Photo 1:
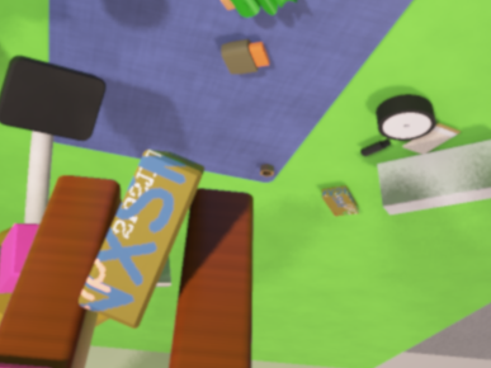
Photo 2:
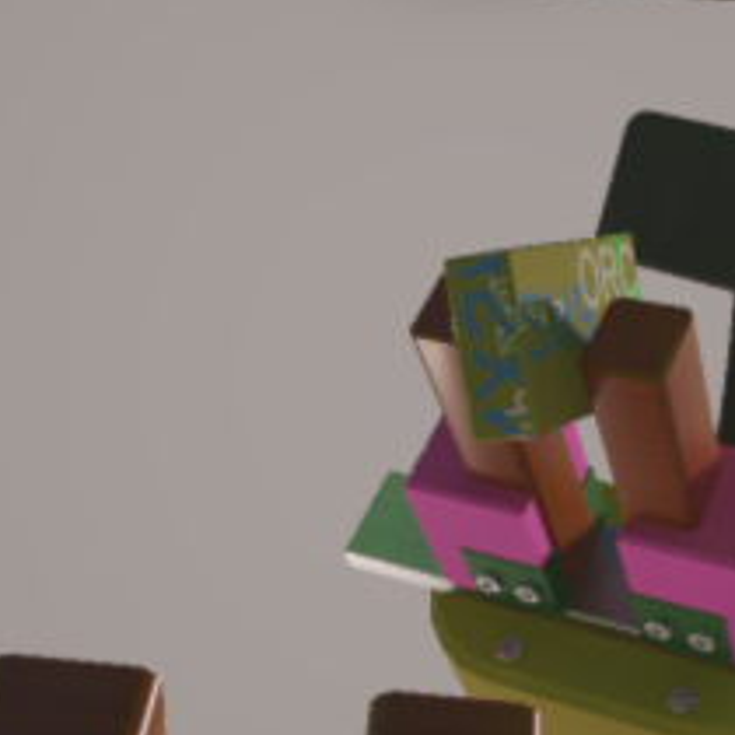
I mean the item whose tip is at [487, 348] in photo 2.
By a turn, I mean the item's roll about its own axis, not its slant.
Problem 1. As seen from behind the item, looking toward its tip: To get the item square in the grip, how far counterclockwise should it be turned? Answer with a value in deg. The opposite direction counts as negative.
17
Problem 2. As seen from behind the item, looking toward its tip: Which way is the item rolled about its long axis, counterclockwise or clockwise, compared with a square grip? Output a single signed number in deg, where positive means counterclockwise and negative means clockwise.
-17
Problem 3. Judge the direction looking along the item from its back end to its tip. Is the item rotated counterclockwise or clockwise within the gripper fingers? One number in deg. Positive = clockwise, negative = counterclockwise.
17
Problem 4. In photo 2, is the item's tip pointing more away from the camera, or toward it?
Toward
